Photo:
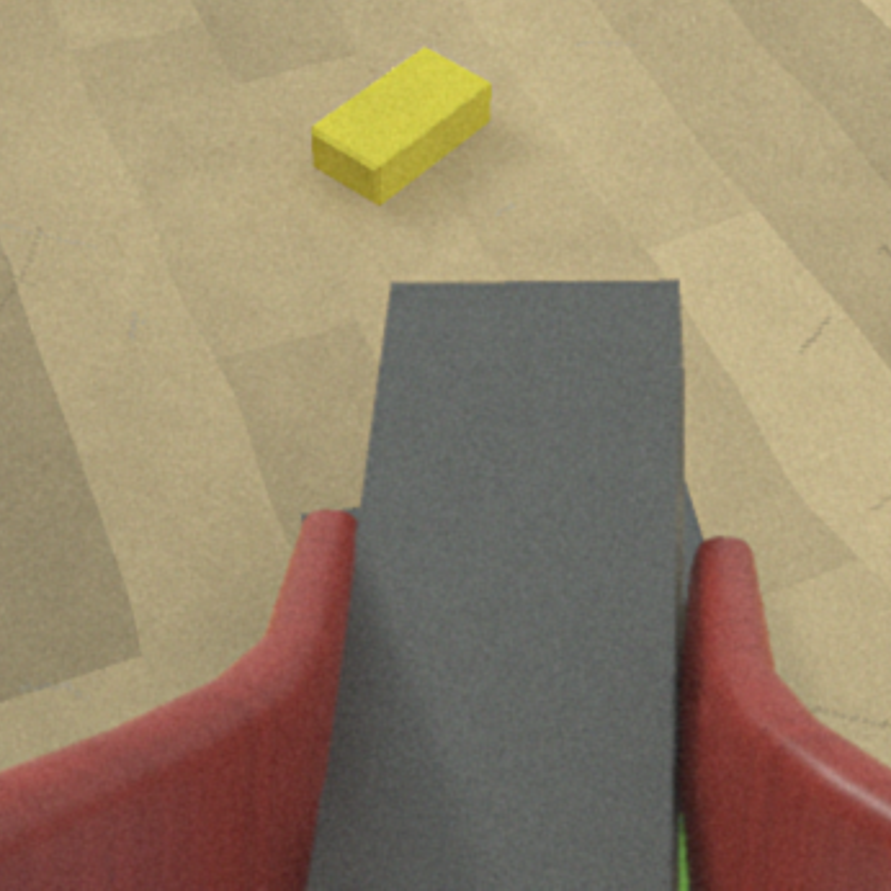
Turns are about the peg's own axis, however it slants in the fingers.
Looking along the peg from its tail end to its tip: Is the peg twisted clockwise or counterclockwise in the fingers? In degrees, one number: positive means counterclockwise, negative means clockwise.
+7
